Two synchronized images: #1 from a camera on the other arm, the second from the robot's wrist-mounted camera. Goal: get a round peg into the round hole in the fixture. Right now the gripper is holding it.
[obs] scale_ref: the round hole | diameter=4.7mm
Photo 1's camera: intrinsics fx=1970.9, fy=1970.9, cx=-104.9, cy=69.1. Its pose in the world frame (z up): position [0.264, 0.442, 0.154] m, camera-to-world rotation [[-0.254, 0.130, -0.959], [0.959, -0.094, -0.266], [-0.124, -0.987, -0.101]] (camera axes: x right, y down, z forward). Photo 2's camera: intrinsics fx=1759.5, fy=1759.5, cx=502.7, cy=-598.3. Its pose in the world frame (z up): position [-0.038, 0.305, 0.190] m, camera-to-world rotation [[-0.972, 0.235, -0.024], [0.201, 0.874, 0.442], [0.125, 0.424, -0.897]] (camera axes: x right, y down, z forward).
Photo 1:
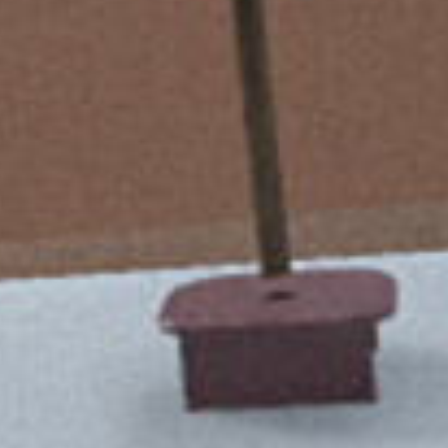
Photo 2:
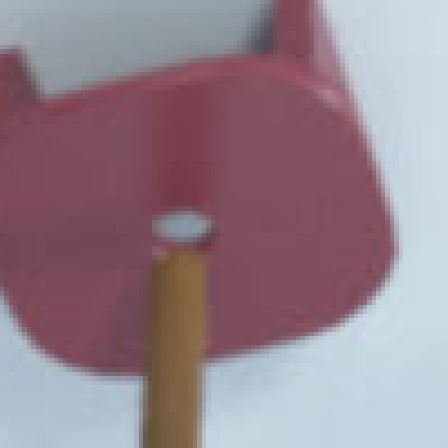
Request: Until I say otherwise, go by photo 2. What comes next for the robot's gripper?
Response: It's lined up and straight, so slide it straight in.
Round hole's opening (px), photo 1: [279, 296]
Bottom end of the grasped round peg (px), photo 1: [276, 274]
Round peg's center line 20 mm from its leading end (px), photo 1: [260, 128]
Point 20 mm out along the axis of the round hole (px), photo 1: [263, 150]
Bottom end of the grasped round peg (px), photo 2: [178, 270]
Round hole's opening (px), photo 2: [182, 236]
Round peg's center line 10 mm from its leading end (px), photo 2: [172, 390]
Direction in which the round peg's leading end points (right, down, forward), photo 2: [-0.13, -0.42, 0.90]
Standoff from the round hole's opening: 3.1 mm
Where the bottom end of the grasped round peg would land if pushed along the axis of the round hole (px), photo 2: [180, 236]
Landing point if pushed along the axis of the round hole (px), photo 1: [278, 296]
